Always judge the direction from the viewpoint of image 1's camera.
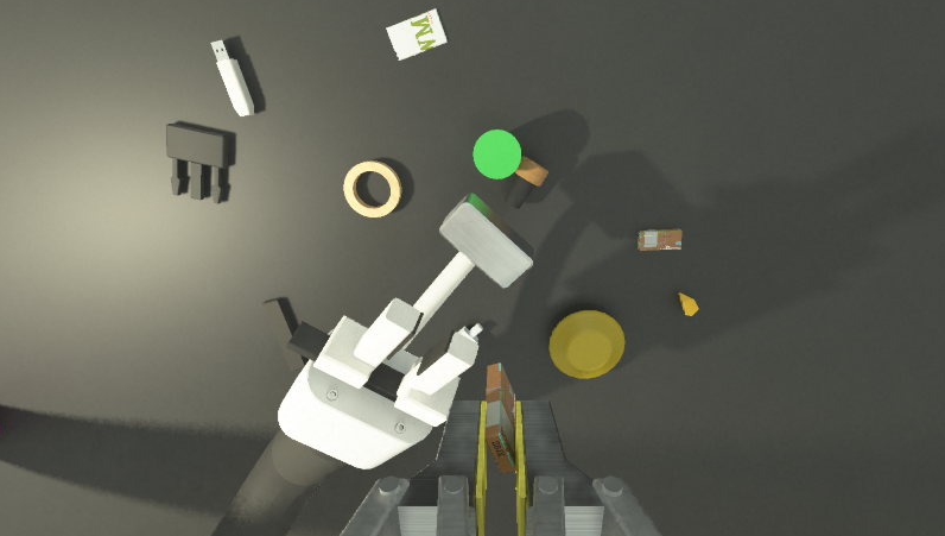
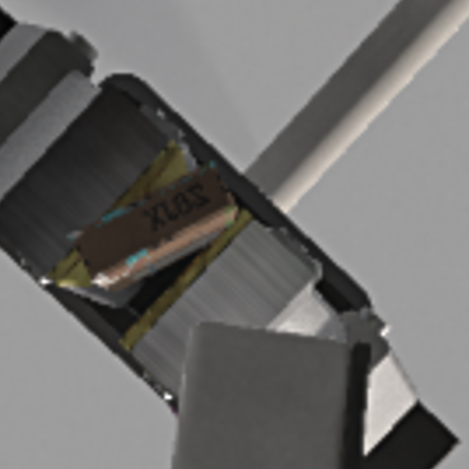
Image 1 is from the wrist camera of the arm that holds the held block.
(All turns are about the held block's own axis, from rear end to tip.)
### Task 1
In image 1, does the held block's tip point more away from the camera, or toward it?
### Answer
away
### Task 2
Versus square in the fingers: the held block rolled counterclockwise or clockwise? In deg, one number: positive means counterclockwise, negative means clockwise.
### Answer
19
